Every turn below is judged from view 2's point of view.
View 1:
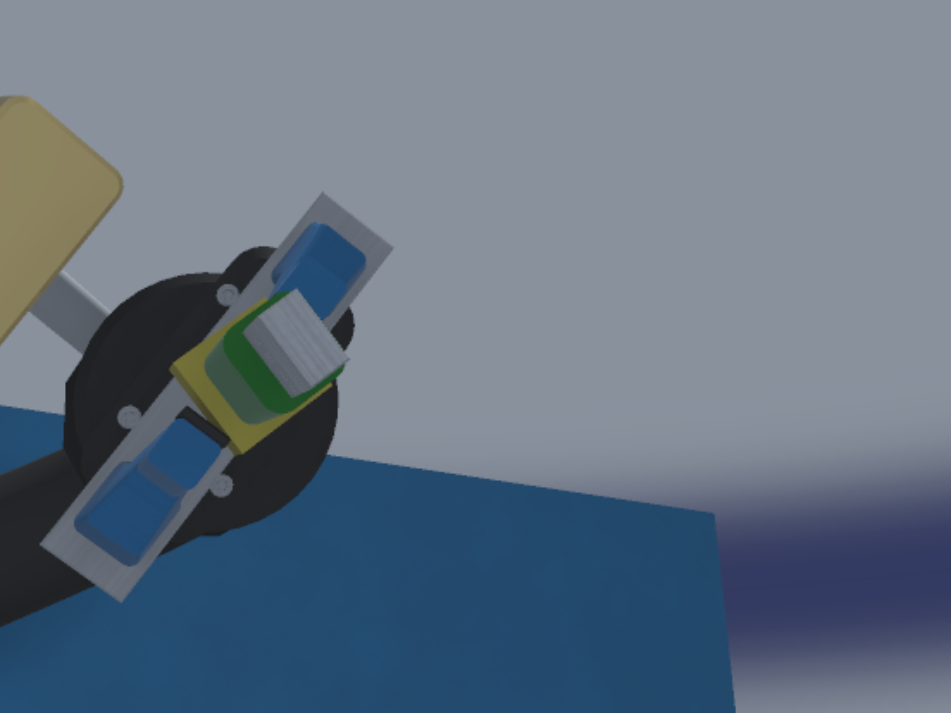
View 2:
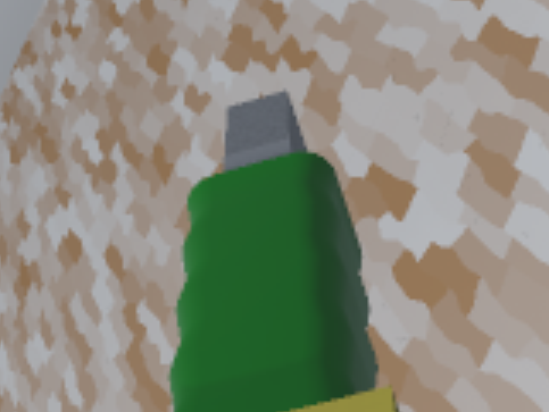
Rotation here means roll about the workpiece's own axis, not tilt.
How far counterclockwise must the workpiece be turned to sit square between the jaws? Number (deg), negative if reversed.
-15
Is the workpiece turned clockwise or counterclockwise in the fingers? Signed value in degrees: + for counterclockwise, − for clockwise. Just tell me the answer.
15
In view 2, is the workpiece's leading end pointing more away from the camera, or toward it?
Away
